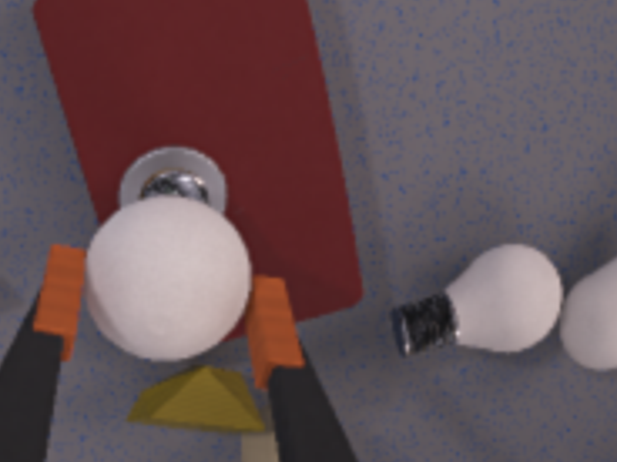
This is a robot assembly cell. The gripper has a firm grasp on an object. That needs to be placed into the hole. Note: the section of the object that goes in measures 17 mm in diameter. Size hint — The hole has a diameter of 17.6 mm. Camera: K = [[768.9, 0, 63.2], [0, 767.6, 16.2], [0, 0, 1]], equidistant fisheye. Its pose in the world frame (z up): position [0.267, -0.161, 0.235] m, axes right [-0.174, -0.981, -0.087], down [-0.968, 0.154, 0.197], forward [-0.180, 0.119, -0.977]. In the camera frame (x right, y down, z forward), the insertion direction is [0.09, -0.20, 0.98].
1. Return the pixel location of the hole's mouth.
(173, 199)
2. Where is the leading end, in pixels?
(176, 200)
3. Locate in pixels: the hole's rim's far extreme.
(176, 228)
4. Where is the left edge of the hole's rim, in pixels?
(139, 203)
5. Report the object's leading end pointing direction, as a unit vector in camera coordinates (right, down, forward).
[0.19, -0.20, 0.96]
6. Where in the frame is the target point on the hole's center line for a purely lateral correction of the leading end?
(174, 214)
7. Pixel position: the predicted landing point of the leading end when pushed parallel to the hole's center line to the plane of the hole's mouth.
(175, 185)
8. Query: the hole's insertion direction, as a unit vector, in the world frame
[0.00, 0.00, -1.00]
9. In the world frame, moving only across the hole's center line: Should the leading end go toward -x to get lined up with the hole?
yes
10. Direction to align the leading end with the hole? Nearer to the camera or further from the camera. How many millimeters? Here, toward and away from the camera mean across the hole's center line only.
4 mm further
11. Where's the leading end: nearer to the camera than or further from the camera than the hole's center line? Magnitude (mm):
4 mm nearer
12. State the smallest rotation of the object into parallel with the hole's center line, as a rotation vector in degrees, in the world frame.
[6, -1, 0]
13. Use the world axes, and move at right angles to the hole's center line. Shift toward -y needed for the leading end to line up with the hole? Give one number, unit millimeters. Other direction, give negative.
-1
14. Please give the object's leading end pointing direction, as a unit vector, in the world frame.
[-0.01, -0.10, -0.99]
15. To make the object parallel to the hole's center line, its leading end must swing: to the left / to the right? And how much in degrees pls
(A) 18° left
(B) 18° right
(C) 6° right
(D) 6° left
D
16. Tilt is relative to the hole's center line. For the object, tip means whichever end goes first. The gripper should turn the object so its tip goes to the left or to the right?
So the tip goes to the left.
